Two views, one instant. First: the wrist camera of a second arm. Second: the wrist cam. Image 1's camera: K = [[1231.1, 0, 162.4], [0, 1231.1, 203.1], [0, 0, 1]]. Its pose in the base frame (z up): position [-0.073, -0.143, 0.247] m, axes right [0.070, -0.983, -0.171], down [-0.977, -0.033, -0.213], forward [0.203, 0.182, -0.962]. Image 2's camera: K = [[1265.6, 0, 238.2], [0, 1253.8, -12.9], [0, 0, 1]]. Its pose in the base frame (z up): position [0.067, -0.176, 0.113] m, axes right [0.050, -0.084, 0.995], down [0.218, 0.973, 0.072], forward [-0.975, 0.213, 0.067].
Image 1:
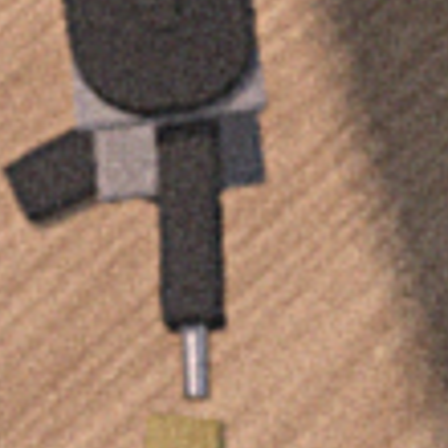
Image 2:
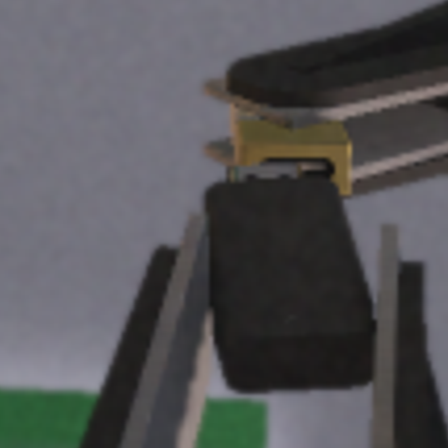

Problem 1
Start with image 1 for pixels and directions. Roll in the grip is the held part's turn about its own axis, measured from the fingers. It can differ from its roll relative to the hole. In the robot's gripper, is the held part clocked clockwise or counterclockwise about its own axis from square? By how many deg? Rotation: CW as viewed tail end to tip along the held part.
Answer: Counterclockwise, 1°

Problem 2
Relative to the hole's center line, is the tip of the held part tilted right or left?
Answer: Right

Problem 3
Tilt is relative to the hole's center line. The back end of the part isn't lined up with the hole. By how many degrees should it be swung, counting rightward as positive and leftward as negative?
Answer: +5°

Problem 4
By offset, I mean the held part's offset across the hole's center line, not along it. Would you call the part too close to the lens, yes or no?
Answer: No

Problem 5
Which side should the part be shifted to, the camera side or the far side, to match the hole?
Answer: The camera side, 3.6 mm.

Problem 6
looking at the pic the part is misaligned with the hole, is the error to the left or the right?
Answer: to the right

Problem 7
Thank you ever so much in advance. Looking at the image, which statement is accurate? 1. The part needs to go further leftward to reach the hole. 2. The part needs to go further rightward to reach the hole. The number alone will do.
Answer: 1

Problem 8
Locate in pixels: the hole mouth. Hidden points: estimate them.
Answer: (189, 418)

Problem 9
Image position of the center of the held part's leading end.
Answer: (197, 399)

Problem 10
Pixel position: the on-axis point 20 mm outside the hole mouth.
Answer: (202, 210)

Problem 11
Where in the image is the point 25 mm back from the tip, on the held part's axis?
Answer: (189, 149)

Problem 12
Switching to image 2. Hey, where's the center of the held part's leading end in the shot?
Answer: (265, 173)

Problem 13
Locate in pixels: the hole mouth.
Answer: (296, 170)

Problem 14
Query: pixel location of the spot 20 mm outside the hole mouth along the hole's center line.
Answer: (317, 242)

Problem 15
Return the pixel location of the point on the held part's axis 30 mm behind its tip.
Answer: (293, 322)

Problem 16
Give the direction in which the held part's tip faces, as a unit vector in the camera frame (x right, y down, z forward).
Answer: [-0.06, -0.31, 0.95]

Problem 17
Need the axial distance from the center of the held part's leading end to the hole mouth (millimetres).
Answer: 2.0 mm

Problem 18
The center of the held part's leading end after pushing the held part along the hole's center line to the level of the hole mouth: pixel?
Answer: (264, 167)

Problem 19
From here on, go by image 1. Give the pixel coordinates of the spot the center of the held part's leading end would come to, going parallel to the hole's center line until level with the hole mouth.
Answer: (196, 419)
